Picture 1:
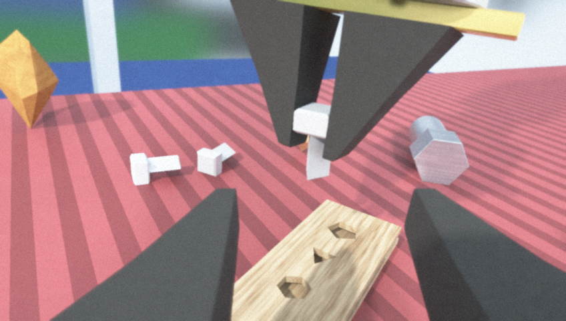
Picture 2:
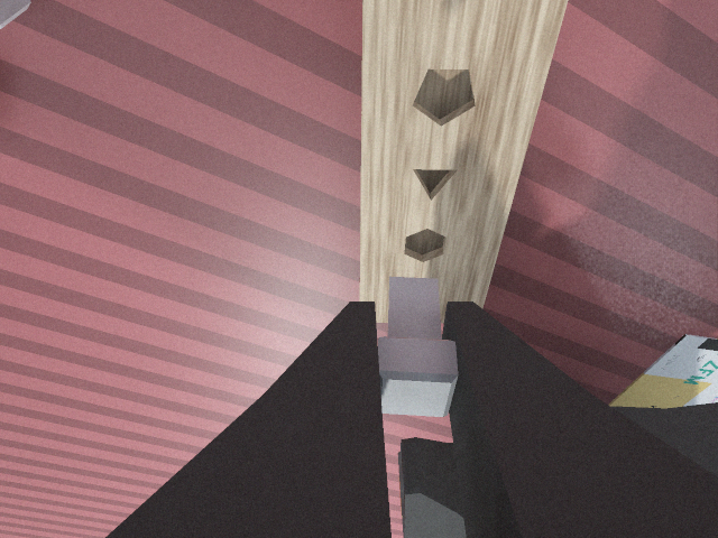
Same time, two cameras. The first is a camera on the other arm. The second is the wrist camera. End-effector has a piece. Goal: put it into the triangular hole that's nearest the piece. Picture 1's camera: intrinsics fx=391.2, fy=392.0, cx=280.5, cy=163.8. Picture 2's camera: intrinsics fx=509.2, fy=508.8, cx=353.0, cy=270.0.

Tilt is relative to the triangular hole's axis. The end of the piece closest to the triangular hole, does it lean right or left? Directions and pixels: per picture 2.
It leans right.
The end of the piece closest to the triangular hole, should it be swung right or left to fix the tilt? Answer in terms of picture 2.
It should be swung left.
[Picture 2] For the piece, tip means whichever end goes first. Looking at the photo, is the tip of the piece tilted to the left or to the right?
To the right.
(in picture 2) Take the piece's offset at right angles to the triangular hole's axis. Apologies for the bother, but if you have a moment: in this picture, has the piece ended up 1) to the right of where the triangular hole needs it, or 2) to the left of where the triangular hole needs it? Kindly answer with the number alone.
2
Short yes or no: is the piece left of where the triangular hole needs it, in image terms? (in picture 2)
Yes
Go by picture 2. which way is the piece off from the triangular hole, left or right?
left
